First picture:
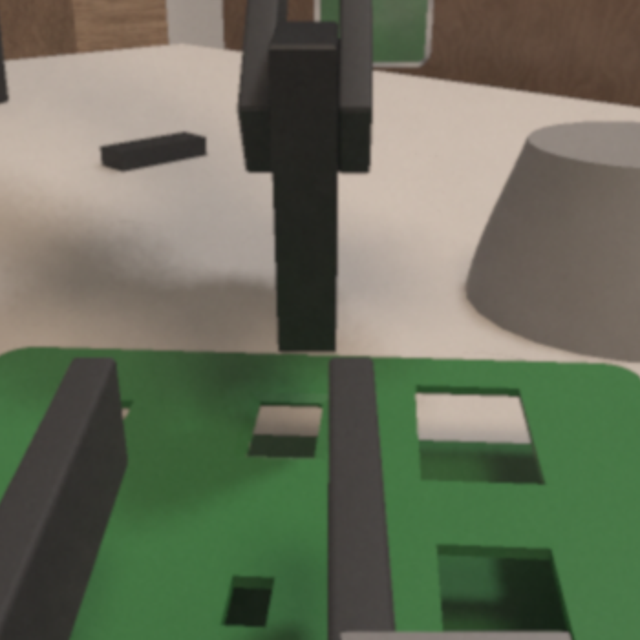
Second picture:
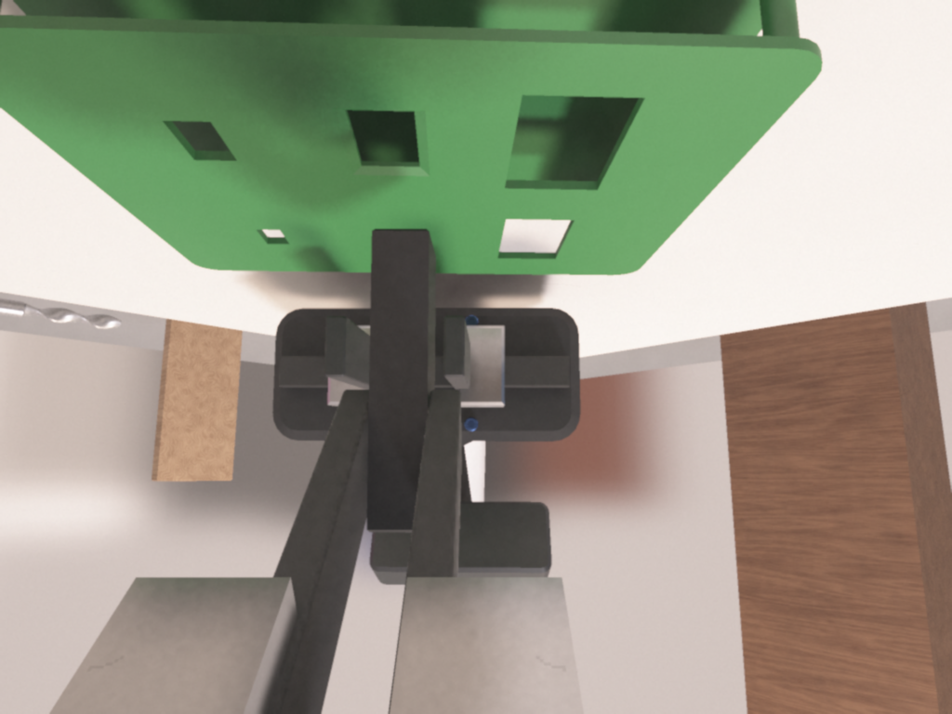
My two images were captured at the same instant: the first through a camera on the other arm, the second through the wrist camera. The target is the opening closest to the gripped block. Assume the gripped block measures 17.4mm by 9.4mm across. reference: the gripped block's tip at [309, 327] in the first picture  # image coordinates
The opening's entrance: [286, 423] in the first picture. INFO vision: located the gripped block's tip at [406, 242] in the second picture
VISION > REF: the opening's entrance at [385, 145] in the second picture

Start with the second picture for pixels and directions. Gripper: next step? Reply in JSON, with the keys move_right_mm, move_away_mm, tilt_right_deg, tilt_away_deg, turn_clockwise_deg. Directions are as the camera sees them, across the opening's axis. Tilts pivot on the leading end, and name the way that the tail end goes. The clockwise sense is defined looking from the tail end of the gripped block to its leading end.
{"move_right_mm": -4.1, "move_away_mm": 0.6, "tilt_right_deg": -1, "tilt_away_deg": -6, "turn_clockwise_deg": 2}
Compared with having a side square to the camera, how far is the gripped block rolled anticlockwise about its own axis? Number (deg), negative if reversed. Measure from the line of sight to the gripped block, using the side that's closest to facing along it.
7
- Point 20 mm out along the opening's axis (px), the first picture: [284, 320]
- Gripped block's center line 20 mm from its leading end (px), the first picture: [307, 218]
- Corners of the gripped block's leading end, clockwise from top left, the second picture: [375, 228], [426, 228], [433, 253], [388, 253]
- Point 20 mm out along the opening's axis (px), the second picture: [382, 249]
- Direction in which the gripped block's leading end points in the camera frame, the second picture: [0.00, -1.00, 0.08]
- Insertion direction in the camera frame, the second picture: [0.00, -0.98, 0.18]
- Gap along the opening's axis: 18.6 mm
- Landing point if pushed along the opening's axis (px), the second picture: [408, 145]
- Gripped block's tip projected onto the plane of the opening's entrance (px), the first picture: [309, 423]
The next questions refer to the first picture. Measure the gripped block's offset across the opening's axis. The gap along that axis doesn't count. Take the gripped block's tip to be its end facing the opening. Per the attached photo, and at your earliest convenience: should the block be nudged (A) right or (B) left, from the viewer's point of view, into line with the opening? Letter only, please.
B
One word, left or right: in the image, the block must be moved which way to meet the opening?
left
